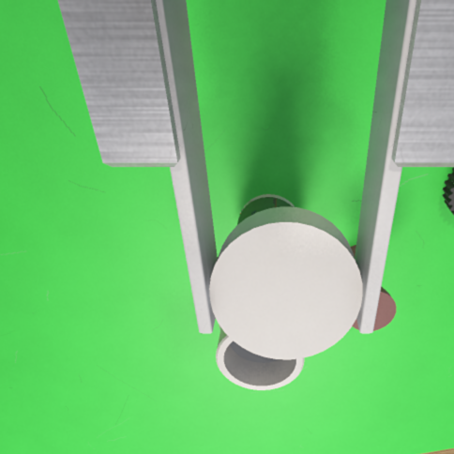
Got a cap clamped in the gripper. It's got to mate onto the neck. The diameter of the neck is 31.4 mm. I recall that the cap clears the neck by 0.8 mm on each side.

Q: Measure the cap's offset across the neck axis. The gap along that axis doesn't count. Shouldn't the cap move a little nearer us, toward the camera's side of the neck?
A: No
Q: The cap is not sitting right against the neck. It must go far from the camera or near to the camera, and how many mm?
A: Far from the camera, by 41.6 mm.
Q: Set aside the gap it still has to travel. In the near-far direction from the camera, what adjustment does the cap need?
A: Move it farther from the camera.
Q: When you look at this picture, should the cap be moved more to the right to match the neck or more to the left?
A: left
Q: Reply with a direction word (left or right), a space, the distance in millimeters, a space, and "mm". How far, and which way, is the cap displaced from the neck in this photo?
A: right 6.8 mm
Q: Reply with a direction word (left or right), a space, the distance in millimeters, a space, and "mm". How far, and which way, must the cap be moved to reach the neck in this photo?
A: left 6.8 mm
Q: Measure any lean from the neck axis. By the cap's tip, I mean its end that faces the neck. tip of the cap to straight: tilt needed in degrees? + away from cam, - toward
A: -7°
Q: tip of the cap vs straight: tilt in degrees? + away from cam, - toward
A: +7°
